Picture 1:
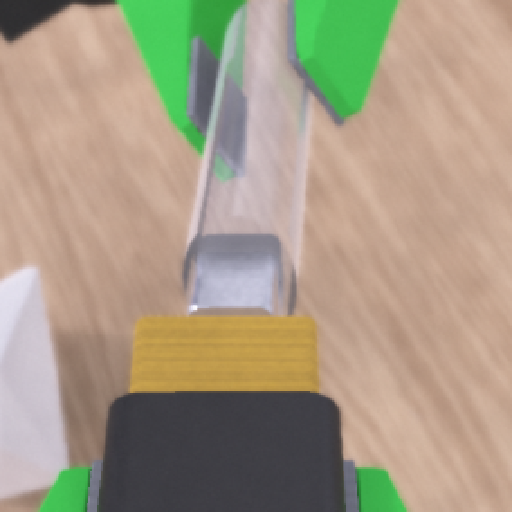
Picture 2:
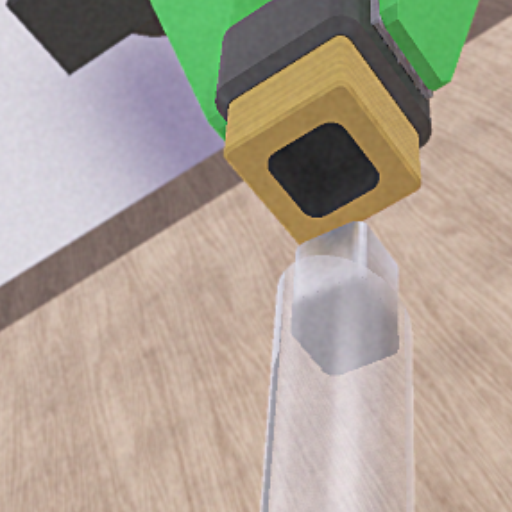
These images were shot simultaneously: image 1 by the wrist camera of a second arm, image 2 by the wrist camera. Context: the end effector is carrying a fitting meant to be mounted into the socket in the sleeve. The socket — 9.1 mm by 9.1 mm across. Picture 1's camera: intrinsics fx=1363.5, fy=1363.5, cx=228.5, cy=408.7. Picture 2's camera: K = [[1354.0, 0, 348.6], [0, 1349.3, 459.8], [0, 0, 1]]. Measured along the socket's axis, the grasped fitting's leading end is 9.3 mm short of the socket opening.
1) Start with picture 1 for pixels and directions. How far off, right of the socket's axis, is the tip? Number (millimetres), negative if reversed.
0
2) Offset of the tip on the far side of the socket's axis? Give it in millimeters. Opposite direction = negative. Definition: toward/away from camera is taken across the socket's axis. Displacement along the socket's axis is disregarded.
4
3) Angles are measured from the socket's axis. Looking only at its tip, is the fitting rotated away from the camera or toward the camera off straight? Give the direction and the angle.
Toward the camera, 3°
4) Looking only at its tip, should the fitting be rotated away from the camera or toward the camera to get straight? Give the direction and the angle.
Away from the camera, 3°
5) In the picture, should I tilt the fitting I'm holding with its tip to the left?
No
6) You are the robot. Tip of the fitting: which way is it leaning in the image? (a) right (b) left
b
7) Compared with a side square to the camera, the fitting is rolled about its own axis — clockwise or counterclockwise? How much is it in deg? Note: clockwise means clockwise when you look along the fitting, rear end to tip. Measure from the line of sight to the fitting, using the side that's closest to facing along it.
10° clockwise
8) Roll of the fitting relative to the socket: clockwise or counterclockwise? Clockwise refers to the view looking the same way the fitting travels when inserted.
Clockwise
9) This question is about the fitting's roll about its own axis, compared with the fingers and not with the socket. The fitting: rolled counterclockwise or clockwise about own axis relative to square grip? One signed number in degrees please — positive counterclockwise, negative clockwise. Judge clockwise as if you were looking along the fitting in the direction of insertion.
29
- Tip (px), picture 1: (232, 339)
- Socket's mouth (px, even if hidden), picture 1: (227, 377)
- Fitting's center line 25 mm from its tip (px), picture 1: (253, 186)
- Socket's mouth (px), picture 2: (323, 171)
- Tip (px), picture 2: (347, 258)
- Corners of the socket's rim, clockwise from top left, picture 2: (259, 160), (335, 115), (386, 181), (312, 223)
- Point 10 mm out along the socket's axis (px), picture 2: (322, 230)
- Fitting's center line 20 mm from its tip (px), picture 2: (342, 411)
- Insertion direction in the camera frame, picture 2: [0.00, -0.71, 0.70]
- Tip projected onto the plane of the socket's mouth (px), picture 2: (347, 203)
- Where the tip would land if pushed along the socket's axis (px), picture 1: (231, 413)
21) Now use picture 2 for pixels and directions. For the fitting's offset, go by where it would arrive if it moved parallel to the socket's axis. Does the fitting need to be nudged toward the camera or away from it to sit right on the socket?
Toward it
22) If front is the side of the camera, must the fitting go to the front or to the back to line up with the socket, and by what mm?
To the front, 4 mm.
